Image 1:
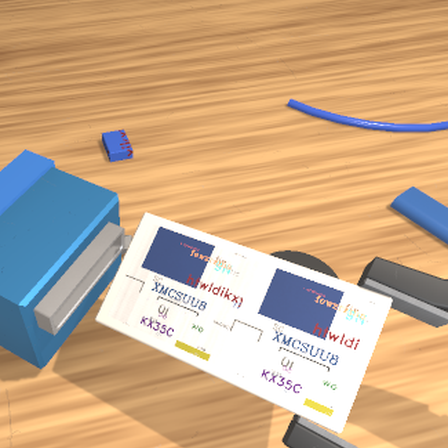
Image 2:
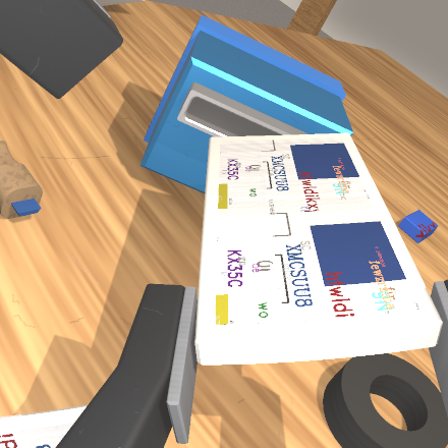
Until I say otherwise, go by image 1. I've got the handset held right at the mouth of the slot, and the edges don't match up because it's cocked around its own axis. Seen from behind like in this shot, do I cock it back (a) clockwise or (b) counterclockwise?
a

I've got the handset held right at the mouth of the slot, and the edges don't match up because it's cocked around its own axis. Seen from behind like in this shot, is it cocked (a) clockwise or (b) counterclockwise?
b

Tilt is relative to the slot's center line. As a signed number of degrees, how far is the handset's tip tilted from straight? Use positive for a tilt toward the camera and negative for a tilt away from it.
-3°

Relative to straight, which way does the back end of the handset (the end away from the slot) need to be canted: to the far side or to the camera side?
Far side

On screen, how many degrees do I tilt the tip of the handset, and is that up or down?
3°, up

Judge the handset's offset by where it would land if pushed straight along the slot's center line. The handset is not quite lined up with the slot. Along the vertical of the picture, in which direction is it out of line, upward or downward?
Upward

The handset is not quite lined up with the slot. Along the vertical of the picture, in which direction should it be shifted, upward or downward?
Downward
